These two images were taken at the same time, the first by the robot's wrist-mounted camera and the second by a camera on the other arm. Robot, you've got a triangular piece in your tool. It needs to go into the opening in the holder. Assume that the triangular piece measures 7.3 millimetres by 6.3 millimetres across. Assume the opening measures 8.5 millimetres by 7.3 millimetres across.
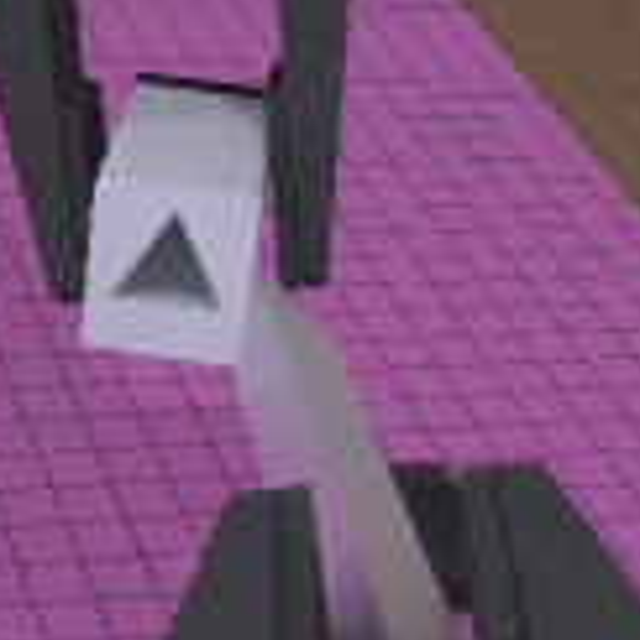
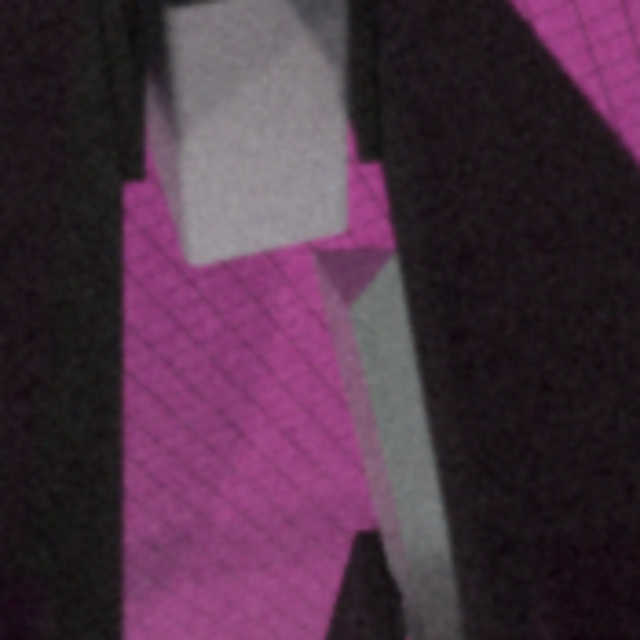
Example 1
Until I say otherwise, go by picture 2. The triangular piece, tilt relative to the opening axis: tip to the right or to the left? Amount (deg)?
9 deg left
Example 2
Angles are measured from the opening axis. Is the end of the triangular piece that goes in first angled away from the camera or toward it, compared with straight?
away
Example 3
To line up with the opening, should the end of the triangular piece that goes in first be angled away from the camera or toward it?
toward
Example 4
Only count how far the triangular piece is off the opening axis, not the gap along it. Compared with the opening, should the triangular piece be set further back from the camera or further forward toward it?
Further forward
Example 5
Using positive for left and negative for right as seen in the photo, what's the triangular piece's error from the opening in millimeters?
-8 mm
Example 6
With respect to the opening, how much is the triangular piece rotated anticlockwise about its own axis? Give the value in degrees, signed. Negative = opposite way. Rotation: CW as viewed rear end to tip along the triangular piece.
+22
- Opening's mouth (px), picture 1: [169, 273]
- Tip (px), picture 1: [275, 327]
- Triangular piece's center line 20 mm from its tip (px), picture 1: [311, 428]
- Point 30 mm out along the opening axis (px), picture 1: [128, 442]
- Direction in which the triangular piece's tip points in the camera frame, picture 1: [-0.10, -0.42, 0.90]
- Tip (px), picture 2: [352, 268]
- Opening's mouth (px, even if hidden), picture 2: [244, 182]
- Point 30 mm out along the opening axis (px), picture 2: [256, 417]
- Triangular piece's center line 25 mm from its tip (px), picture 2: [396, 456]
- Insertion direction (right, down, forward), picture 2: [-0.08, -0.76, -0.65]
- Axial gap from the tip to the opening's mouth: 11 mm
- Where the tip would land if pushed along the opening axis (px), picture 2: [354, 172]
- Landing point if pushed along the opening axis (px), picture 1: [282, 271]
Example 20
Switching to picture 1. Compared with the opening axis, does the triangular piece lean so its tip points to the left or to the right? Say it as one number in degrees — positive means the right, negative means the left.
-8
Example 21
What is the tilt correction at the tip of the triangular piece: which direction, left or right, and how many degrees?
Right, 8°
